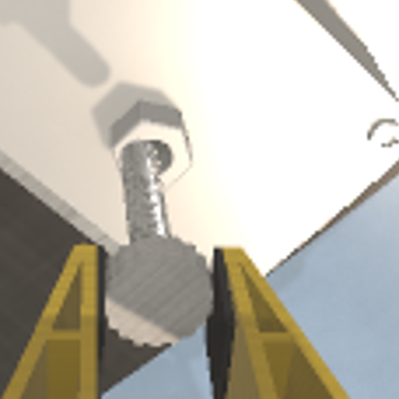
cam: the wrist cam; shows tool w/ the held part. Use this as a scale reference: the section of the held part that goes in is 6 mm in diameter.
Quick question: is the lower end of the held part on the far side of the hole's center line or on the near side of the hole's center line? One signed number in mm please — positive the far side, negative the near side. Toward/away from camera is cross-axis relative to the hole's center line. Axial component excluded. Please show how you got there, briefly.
Tip at (138, 154), hole at (152, 157)
Gap along the axis ≈ 7.8 mm
Pushed straight in, it lands at (136, 132)
Its miss has a component of 26.7 px to the near side
Scale that way ≈ 5.37 px/mm
Offset = 26.7 / 5.37 = 5.0 mm
Answer: -5.0
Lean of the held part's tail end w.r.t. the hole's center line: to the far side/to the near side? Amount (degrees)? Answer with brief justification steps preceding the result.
Tip at (138, 154)
30 mm back along its center line: (153, 263)
If it were straight, that would be at (146, 260)
The difference has a component of 3.6 px to the far side
At about 6.21 px/mm, that's 3.6 / 6.21 = 0.6 mm
Its tail end leans asin(0.6 / 30) = 1° that way, so its tip points to the near side
Answer: far side, 1°
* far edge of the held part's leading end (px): (139, 170)
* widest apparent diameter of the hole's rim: 41 px
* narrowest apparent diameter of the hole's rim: 36 px
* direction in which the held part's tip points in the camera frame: [0.00, -0.44, 0.90]
